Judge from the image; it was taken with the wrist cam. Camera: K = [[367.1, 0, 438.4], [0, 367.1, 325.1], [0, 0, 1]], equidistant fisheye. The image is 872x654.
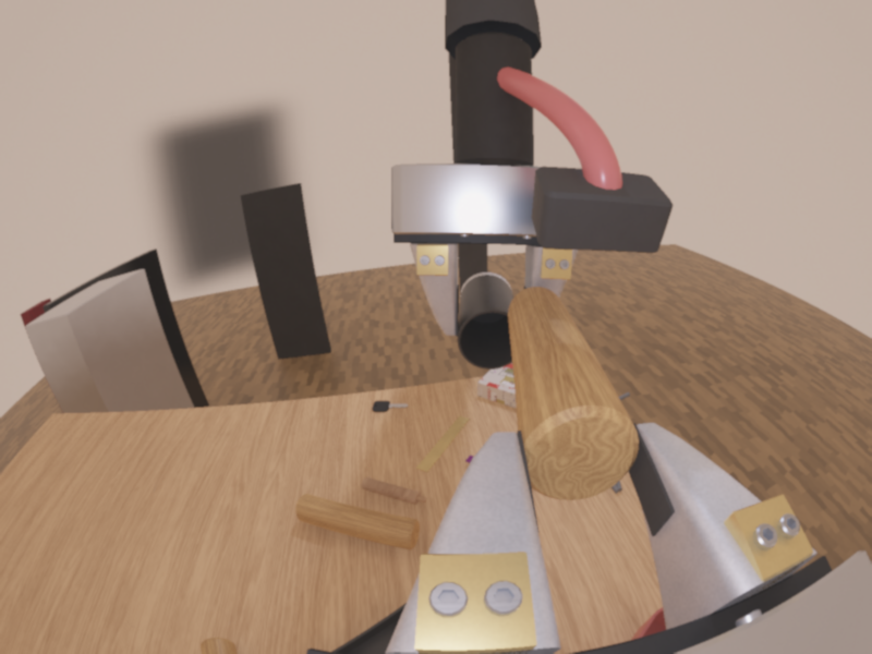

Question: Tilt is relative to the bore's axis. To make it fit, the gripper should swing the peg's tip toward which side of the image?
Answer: Left
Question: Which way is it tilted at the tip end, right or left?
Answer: right
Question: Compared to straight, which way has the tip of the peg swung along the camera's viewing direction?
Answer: Away from the camera
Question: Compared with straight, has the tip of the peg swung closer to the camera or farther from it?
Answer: farther
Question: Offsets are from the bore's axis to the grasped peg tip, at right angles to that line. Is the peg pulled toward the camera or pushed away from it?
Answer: pulled
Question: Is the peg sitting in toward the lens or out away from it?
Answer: in
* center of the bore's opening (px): (491, 341)
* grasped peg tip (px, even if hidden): (535, 313)
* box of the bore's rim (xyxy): [460, 312, 522, 367]
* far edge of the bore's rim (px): (498, 366)
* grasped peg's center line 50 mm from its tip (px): (547, 346)
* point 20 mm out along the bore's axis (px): (493, 358)
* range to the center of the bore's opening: 21.7 cm
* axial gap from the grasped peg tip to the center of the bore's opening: 0.0021 m
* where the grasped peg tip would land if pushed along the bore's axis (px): (535, 311)
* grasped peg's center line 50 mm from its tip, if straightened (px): (553, 359)
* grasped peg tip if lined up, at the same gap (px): (491, 343)
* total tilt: 8 deg
